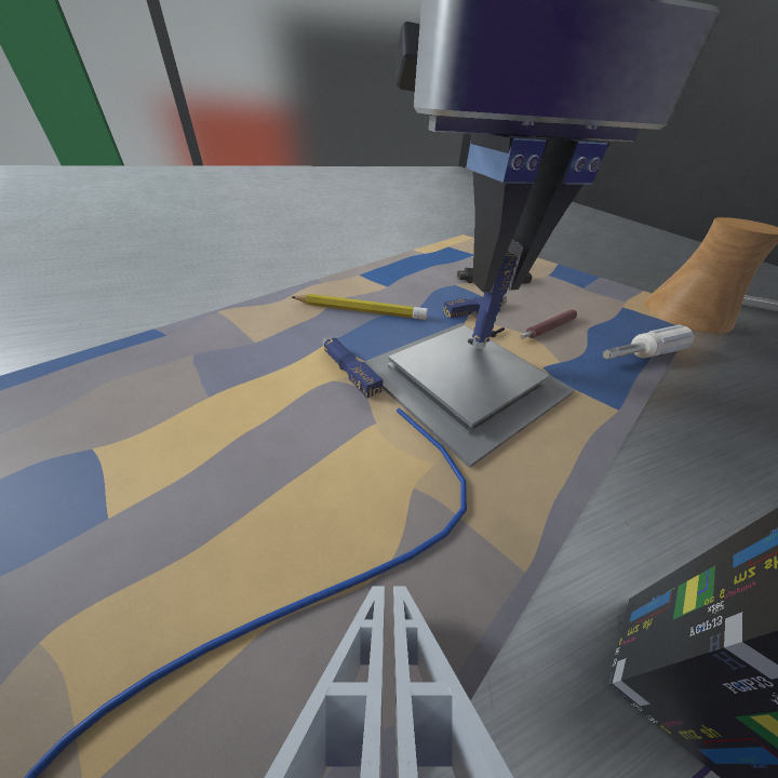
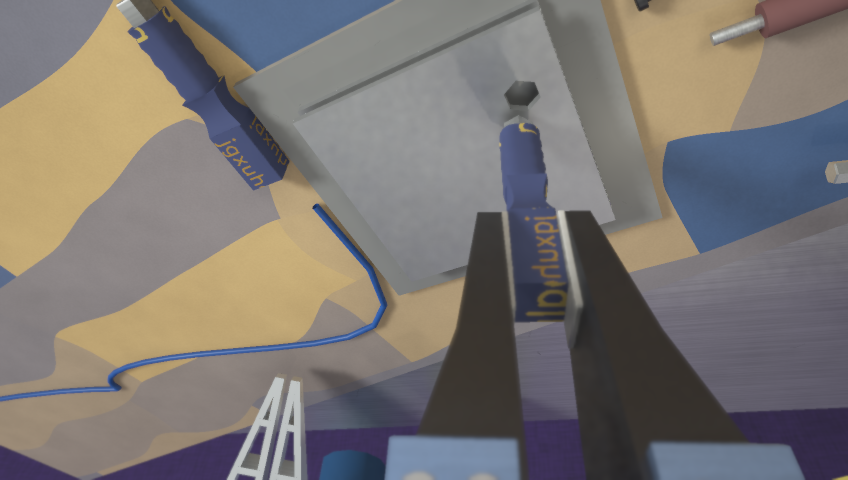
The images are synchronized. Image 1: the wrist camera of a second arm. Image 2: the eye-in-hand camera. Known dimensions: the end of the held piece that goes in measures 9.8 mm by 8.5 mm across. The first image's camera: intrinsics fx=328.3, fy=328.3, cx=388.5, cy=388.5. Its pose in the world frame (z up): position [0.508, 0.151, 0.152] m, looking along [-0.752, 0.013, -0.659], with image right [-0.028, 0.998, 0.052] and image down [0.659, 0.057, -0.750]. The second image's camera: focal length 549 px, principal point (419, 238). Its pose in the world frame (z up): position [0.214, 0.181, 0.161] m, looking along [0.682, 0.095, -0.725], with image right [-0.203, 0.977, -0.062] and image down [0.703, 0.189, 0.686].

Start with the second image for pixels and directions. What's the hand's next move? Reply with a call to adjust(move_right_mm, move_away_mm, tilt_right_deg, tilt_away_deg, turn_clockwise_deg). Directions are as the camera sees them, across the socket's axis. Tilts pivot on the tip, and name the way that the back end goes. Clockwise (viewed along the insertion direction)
adjust(2.5, -9.1, 0, 0, -21)

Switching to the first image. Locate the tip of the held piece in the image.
(478, 345)

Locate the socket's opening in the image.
(473, 341)

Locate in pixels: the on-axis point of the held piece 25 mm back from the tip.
(486, 316)

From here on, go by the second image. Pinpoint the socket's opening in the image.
(522, 96)

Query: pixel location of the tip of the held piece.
(517, 128)

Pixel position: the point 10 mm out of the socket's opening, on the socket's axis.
(524, 113)

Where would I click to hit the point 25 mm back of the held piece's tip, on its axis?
(524, 178)

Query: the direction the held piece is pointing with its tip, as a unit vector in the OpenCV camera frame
[0.06, -0.69, 0.72]

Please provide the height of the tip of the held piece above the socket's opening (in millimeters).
2.6

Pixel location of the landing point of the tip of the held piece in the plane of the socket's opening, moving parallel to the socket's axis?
(517, 124)

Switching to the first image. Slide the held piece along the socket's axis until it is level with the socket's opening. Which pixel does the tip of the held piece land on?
(478, 348)

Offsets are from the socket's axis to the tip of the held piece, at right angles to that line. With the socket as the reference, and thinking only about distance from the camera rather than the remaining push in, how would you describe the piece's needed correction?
Further from the camera

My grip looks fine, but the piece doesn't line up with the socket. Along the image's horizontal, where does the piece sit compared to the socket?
To the right of it.

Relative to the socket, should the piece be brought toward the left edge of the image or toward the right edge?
It should be brought toward the left edge.

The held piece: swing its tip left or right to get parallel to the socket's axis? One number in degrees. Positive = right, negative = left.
0
